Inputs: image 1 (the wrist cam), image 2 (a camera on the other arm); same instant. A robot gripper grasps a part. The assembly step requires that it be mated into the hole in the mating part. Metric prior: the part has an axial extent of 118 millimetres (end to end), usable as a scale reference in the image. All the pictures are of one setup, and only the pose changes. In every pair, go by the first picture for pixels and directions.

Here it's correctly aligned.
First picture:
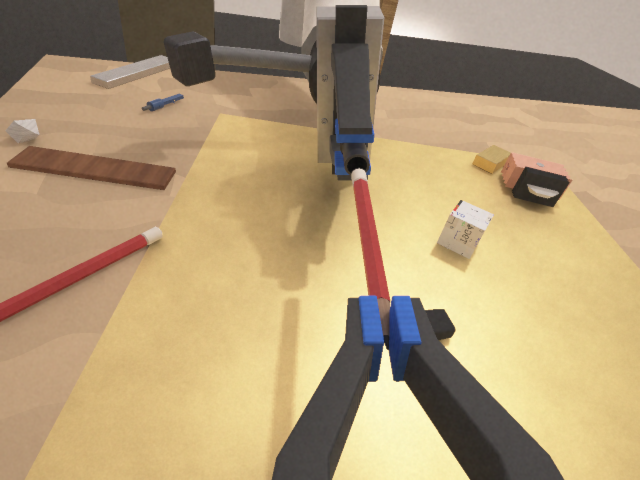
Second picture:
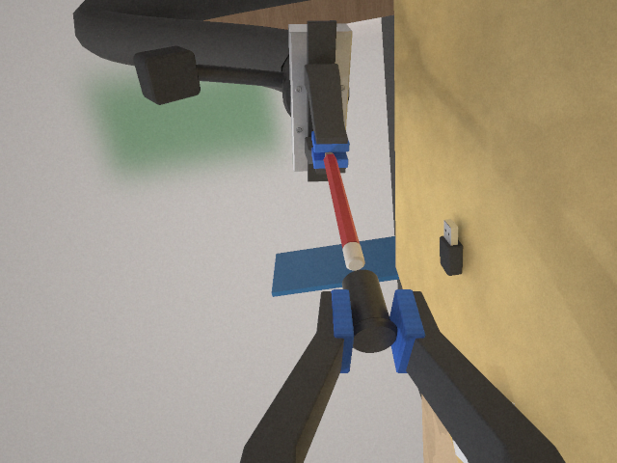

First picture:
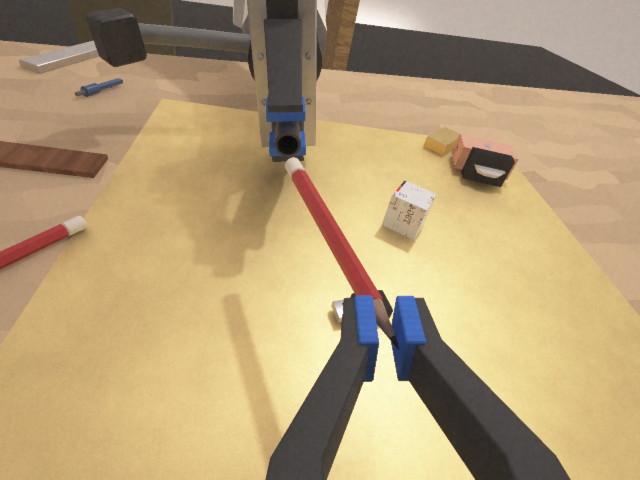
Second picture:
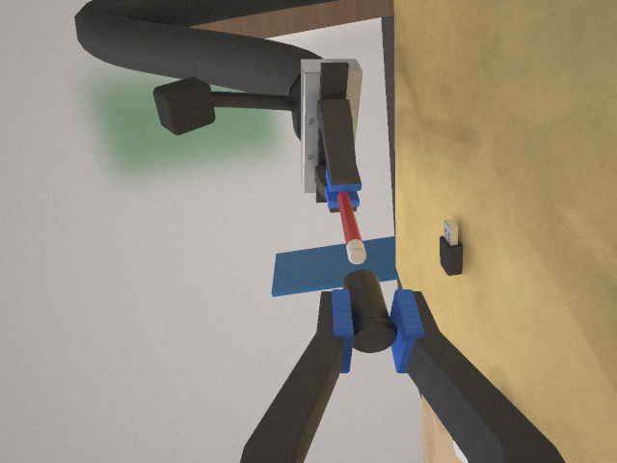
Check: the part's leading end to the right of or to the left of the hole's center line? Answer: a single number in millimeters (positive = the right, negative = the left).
1.8

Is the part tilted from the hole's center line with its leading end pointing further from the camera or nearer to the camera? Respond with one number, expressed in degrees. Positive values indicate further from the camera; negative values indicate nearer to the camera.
-5

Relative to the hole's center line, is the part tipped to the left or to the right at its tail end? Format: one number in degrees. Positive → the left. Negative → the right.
-17

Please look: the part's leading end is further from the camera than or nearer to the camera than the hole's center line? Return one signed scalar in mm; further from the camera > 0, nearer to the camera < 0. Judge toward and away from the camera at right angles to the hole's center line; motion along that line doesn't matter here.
2.1

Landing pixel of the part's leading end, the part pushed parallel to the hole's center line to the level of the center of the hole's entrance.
(291,148)

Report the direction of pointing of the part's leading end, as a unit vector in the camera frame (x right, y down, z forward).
[-0.36, -0.67, 0.65]

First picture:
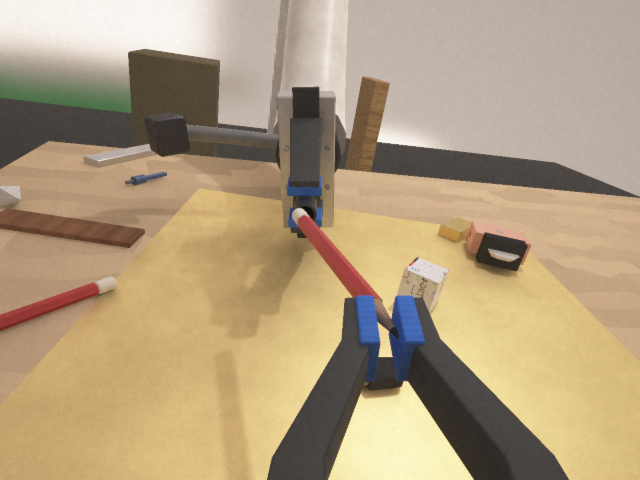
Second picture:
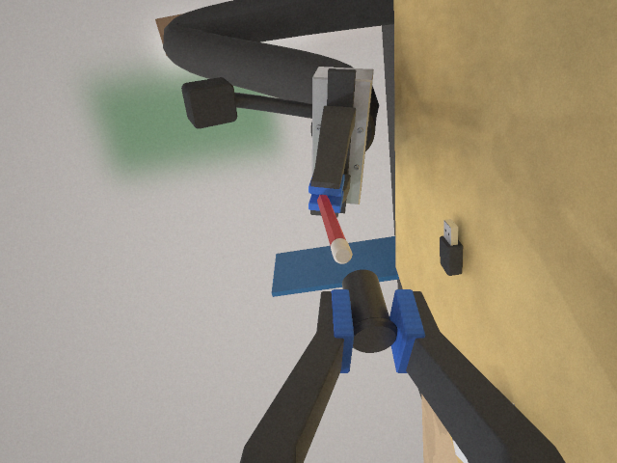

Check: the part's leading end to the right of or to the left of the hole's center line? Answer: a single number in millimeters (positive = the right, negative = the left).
-4.1

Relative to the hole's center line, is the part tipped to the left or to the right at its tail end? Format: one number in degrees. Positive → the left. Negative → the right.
-19

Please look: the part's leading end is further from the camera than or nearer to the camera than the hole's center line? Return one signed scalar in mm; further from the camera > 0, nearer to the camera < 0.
-5.0

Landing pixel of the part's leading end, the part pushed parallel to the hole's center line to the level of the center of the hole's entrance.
(299,206)

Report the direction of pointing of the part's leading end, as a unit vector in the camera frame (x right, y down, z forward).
[-0.34, -0.41, 0.85]

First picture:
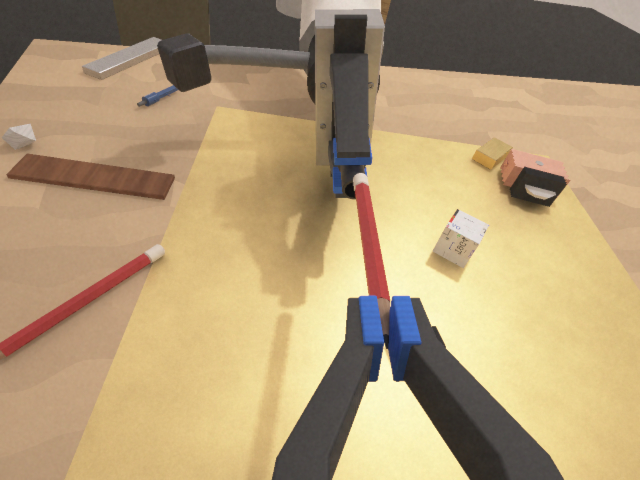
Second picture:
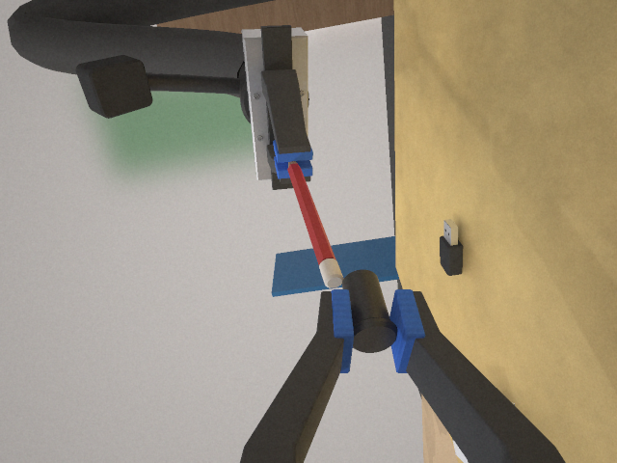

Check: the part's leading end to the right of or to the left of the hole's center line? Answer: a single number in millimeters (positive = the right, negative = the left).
4.0

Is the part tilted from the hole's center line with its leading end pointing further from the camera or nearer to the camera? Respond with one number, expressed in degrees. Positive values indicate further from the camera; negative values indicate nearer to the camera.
8

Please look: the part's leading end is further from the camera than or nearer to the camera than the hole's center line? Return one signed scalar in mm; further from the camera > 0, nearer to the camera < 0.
-9.6

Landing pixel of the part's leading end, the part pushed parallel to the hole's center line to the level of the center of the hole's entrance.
(359,176)

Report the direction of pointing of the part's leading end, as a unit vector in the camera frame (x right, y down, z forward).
[0.00, -0.61, 0.79]
